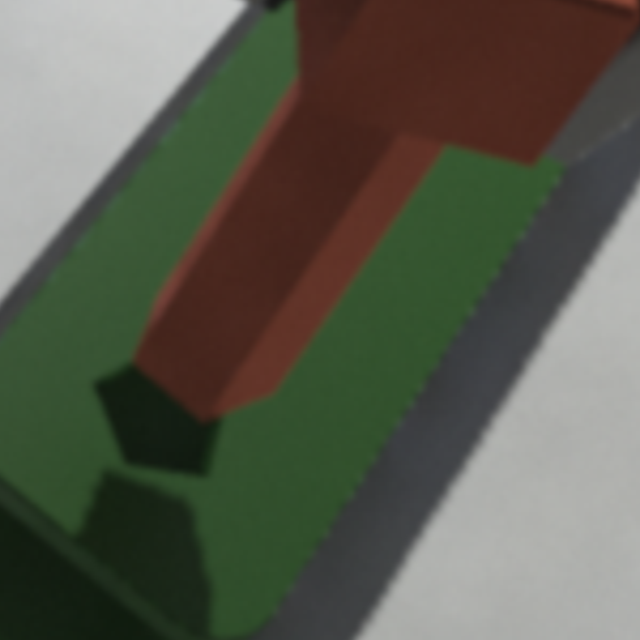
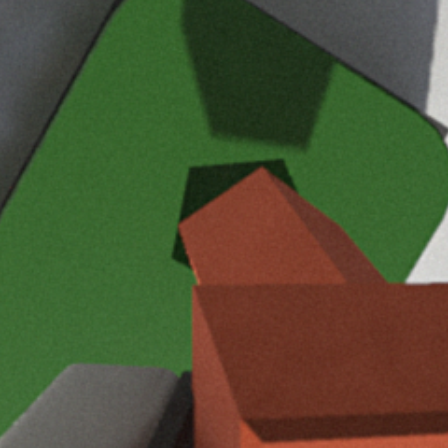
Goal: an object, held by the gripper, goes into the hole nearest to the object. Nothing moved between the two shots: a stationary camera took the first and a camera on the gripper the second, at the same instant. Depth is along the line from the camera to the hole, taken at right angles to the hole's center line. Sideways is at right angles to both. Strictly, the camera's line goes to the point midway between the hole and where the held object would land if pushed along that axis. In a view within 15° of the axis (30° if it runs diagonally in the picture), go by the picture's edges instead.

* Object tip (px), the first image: [202, 357]
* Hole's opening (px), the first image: [161, 415]
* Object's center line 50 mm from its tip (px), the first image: [368, 105]
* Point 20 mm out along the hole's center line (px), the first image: [232, 338]
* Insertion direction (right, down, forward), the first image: [-0.44, 0.53, 0.72]
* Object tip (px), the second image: [260, 250]
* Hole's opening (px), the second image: [244, 226]
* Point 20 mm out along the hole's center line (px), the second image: [255, 256]
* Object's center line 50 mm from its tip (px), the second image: [348, 405]
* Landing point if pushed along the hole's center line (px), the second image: [252, 231]
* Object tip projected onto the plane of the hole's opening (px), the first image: [154, 409]
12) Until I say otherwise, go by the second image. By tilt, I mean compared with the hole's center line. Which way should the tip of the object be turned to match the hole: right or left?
Right
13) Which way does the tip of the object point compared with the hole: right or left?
Left
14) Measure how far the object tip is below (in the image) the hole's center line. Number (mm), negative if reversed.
+0.6
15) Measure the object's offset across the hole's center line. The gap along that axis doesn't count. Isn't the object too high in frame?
No
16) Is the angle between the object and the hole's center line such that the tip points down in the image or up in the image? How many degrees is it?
Up, 5°
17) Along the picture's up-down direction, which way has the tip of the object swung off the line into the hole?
Upward
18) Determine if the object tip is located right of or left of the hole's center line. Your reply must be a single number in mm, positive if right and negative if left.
+1.0
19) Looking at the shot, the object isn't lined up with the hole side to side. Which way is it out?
Right
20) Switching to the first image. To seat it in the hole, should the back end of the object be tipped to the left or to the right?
right
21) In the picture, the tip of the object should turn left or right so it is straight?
left
